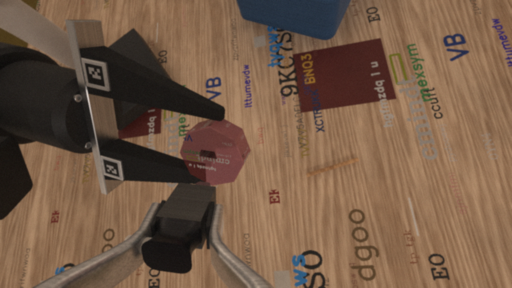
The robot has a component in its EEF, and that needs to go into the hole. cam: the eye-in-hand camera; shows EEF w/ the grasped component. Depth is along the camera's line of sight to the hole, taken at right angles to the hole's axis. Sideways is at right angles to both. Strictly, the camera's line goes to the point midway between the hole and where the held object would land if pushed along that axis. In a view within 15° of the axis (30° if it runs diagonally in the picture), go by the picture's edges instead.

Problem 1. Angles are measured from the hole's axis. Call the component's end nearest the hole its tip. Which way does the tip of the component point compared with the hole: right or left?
Left
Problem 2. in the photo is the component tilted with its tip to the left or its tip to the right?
left
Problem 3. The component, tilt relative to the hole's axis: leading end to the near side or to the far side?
Far side
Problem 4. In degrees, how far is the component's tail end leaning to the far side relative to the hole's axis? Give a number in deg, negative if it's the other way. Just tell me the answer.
-5.0
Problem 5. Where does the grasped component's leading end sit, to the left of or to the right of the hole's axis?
Right
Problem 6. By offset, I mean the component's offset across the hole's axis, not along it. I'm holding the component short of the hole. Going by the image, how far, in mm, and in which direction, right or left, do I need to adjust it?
8.8 mm, left
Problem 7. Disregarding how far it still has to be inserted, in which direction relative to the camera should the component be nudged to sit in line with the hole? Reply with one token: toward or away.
toward
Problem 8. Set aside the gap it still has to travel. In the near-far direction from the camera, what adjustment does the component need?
Move it nearer the camera.
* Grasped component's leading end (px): (204, 184)
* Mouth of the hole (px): (207, 154)
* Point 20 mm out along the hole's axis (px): (192, 172)
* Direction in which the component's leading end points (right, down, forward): [0.11, -0.42, 0.90]
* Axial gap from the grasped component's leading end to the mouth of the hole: 15.0 mm
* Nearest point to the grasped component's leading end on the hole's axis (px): (197, 167)
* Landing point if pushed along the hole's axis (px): (214, 169)
